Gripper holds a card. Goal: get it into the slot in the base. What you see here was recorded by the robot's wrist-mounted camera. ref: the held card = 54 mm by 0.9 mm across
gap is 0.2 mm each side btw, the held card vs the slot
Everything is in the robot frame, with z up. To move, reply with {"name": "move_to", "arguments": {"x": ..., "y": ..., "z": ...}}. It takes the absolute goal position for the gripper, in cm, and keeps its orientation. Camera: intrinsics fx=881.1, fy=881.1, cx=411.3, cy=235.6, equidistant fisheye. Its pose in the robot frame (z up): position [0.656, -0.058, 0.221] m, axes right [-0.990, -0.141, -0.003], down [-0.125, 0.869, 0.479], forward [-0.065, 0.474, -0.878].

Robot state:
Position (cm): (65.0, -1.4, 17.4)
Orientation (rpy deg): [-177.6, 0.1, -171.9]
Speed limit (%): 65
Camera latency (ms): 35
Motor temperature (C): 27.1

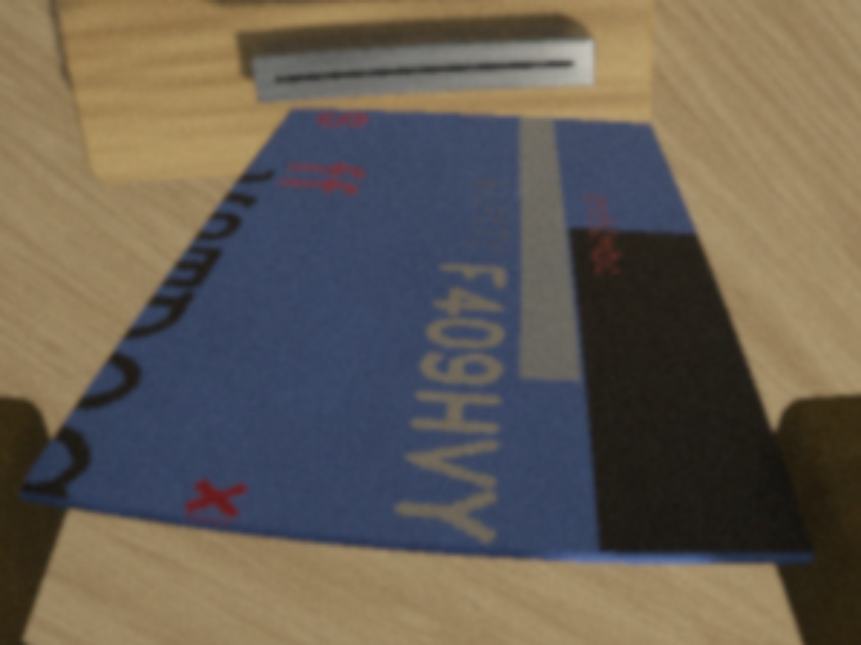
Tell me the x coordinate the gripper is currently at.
65.0 cm

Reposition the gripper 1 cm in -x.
{"name": "move_to", "arguments": {"x": 64.0, "y": -1.4, "z": 17.4}}
